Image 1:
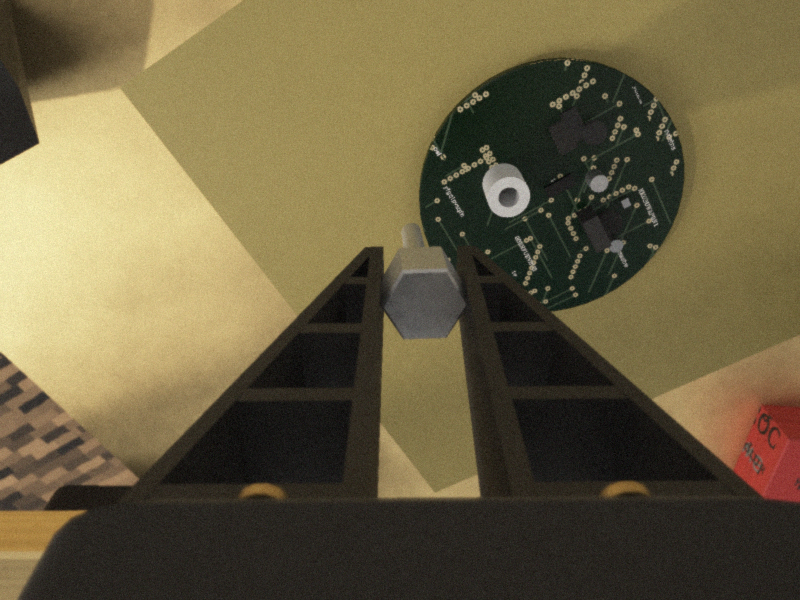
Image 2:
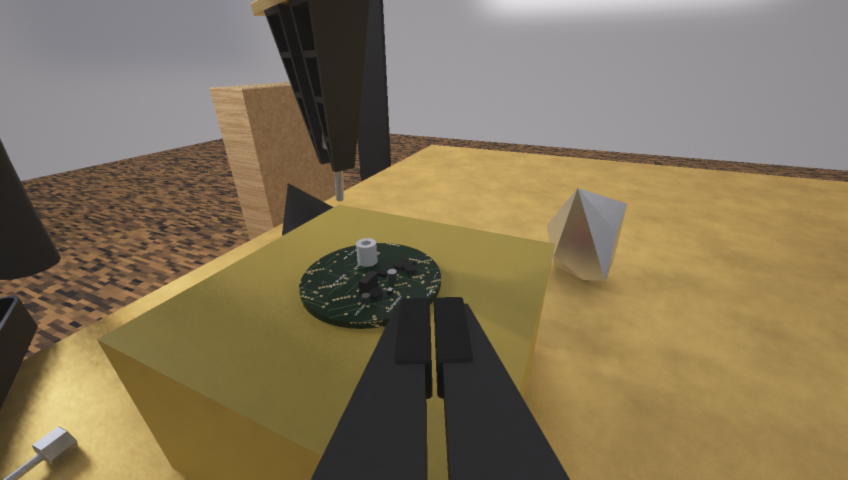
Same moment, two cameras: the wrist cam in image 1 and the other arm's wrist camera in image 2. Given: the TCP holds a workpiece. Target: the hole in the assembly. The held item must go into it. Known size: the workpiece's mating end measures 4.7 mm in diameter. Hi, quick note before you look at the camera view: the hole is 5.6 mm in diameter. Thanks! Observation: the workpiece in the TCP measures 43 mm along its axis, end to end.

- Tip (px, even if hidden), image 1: (411, 231)
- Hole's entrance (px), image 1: (508, 197)
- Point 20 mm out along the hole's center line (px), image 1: (521, 225)
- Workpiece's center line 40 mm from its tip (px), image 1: (423, 299)
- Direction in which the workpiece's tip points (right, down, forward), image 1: [-0.04, -0.42, 0.91]
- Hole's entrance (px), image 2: (366, 242)
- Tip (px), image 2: (339, 200)
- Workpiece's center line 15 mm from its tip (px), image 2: (339, 175)
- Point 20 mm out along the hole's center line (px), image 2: (362, 210)
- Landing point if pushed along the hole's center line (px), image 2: (343, 227)
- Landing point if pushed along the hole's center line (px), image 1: (410, 205)
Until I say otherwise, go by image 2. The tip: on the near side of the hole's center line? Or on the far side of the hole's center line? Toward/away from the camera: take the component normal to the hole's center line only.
Far side
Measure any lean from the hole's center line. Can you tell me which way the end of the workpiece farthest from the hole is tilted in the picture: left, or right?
Right
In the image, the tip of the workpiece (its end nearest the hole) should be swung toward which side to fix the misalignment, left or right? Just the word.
right
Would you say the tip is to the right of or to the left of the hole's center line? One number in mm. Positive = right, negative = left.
-12.1
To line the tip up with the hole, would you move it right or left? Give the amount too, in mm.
Right, 12.1 mm
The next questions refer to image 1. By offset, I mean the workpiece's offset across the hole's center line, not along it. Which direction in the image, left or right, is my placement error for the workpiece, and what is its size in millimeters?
Left, 26.1 mm
